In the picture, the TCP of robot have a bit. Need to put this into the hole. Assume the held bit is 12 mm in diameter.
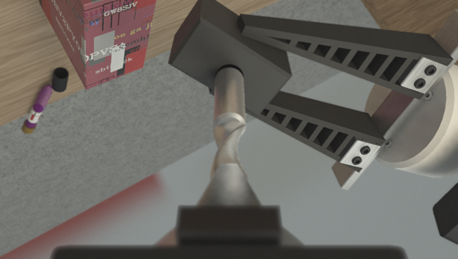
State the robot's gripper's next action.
It's lined up and straight, so guide it straight in.
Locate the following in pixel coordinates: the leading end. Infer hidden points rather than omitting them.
(229, 79)
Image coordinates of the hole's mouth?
(229, 77)
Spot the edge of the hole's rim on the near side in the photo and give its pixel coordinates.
(229, 64)
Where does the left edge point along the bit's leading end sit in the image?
(218, 79)
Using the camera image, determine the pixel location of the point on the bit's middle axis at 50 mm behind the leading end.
(229, 148)
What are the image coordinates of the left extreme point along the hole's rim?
(214, 77)
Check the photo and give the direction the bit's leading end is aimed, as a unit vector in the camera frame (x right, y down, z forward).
[0.00, -0.56, 0.83]
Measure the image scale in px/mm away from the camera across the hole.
2.1
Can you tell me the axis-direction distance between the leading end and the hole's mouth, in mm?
1.6 mm
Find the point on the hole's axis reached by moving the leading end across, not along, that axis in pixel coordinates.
(229, 78)
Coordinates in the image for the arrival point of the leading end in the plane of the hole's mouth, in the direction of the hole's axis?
(229, 77)
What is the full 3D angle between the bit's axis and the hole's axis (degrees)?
0 degrees
